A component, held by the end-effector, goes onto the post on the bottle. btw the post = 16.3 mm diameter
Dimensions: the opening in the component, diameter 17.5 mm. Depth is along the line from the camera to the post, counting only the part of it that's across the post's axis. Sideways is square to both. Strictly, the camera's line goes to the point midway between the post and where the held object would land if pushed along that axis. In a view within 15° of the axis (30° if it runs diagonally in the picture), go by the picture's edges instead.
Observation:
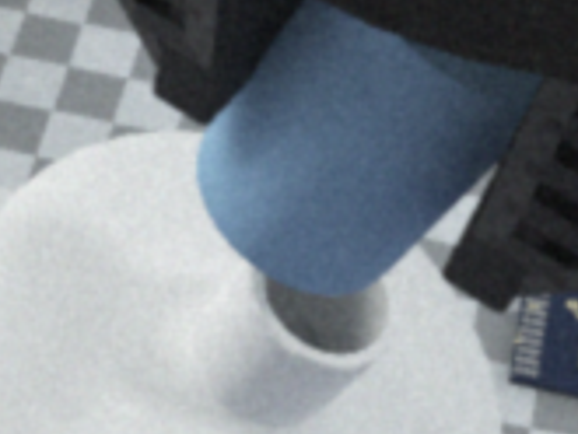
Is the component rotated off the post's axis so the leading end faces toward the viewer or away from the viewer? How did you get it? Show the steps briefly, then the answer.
Leading end at (298, 198)
20 mm back along its center line: (415, 65)
If it were straight, that would be at (403, 77)
The difference has a component of 17.6 px away from the viewer
At about 8.89 px/mm, that's 17.6 / 8.89 = 2.0 mm
Its back end leans asin(2.0 / 20) = 6° that way, so its leading end points toward the viewer
=> toward

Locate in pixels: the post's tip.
(326, 293)

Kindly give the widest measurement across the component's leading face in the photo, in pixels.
230

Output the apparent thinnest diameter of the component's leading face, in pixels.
162

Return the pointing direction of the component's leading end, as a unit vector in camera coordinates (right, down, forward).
[-0.32, 0.46, 0.83]

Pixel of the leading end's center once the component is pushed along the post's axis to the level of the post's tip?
(249, 254)
